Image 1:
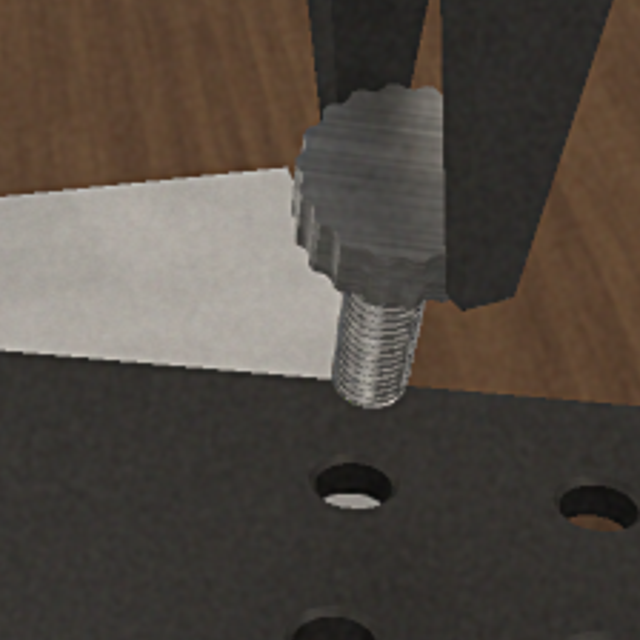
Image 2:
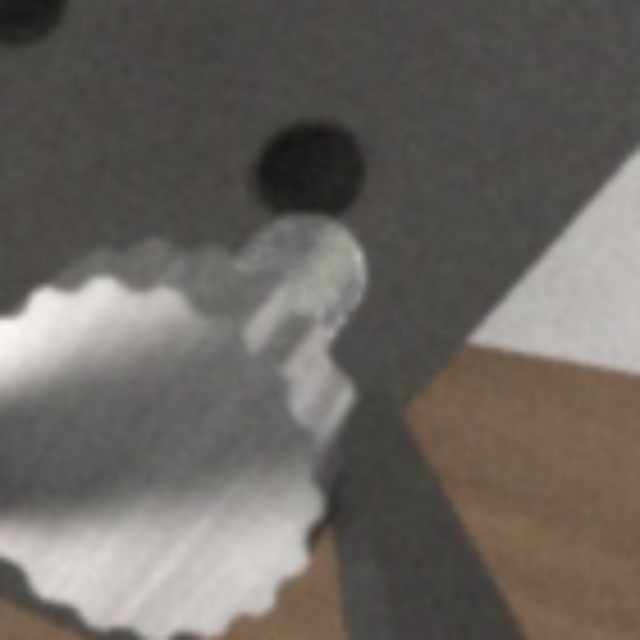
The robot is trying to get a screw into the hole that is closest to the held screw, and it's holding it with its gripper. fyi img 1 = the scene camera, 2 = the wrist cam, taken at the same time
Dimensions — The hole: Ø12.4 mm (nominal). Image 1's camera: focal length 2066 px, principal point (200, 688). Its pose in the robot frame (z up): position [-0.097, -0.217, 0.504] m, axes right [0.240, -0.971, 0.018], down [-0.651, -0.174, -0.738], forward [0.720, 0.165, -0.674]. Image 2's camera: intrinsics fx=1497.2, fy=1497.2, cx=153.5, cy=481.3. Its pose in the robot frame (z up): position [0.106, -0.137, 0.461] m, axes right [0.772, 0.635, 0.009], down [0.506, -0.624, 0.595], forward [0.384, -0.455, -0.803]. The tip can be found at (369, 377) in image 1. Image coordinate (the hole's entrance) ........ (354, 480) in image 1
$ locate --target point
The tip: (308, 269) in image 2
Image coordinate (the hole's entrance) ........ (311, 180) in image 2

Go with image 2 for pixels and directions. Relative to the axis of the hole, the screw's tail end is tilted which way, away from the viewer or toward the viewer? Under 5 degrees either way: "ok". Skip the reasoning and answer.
toward
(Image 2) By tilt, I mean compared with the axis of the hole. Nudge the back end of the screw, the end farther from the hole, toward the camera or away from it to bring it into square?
Away from it
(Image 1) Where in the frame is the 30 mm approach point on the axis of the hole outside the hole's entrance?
(367, 318)
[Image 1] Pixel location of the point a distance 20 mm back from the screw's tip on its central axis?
(383, 300)
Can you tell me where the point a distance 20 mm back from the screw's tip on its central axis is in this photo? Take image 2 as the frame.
(248, 336)
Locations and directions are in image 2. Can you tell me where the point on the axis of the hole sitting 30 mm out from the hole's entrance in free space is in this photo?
(341, 316)
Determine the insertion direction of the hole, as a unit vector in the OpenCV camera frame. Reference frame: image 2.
[-0.01, -0.60, 0.80]
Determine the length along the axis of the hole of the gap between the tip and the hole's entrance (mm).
21.1
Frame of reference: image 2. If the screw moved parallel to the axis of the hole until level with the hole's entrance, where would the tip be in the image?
(290, 178)
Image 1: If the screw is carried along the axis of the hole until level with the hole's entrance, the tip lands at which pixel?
(359, 489)
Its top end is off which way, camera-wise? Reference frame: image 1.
Toward the camera.
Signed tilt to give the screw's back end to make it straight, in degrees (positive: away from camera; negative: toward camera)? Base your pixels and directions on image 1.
+23.1°
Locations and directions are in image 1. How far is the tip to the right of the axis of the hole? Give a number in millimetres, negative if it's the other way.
1.0
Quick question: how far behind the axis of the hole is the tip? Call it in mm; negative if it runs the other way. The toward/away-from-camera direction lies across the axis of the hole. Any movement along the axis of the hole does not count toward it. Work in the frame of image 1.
-2.2
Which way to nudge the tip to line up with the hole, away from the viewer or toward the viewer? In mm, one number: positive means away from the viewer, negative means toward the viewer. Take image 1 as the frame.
2.2
